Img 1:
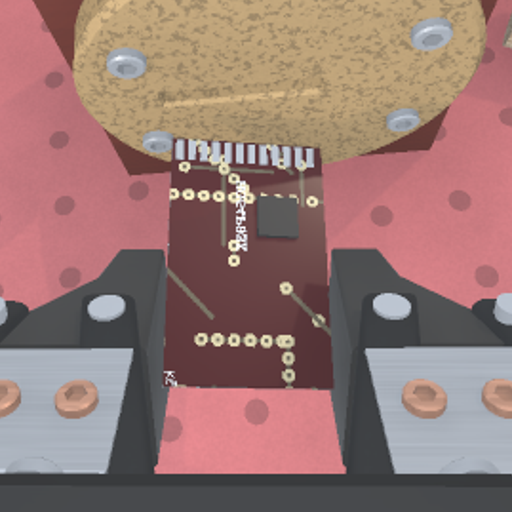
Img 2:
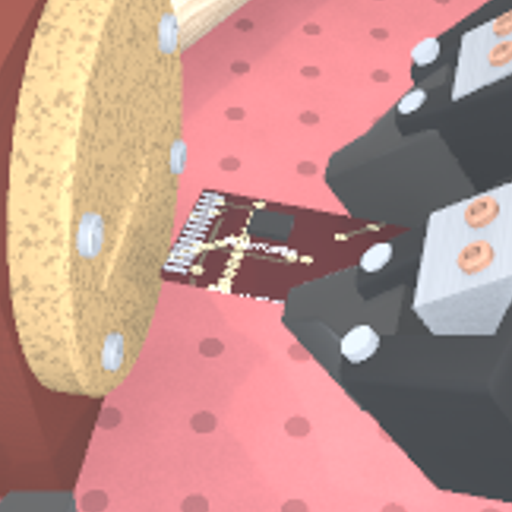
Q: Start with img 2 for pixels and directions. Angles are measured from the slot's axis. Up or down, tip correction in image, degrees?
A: Down 3°
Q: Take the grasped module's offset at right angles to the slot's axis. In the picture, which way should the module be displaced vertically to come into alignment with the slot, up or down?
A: Up
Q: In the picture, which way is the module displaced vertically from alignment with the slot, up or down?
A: Down
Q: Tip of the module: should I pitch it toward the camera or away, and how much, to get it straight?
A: Toward, 2°
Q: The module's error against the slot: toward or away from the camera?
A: Away
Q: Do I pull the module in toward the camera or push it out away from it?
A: Pull it in toward the camera, 2 mm.
